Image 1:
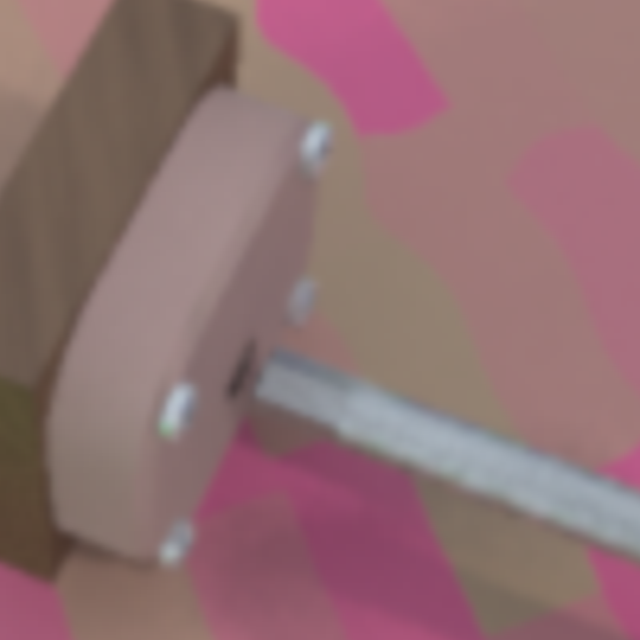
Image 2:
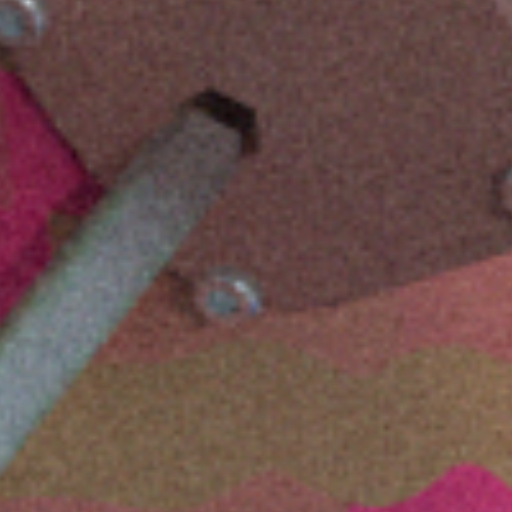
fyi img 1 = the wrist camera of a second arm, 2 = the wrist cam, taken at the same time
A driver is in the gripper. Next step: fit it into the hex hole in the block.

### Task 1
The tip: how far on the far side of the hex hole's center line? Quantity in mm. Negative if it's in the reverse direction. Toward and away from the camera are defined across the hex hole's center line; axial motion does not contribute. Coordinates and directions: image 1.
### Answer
0
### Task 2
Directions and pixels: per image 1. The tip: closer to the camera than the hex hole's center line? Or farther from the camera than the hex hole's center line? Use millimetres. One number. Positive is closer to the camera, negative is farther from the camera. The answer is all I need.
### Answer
0
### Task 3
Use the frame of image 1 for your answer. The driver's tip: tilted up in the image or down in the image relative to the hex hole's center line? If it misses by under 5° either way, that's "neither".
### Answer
neither
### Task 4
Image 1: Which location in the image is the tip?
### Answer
[262, 377]
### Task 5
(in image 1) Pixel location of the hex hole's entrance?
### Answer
[241, 369]
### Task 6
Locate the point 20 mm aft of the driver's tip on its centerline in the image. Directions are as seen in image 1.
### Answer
[438, 447]
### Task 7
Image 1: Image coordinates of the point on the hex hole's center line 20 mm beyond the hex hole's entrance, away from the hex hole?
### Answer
[416, 438]
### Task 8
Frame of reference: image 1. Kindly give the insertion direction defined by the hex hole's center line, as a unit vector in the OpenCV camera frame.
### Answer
[-0.91, -0.38, 0.16]
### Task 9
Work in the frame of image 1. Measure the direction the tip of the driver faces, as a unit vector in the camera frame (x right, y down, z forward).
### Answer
[-0.91, -0.38, 0.16]
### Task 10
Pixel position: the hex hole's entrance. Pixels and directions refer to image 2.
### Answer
[215, 129]
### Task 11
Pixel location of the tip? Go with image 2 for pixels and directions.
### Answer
[201, 145]
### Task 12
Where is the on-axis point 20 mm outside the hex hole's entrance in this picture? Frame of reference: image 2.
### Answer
[101, 270]
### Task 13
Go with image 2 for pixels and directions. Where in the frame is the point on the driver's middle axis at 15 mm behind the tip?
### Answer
[116, 251]
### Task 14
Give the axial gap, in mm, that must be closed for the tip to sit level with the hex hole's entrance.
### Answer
2 mm
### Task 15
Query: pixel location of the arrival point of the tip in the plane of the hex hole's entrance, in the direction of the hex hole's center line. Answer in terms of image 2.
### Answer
[215, 129]
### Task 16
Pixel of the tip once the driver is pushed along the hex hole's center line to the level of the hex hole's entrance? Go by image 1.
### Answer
[241, 369]
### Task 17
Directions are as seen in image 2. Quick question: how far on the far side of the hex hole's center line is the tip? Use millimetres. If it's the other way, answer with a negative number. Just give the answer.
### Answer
0
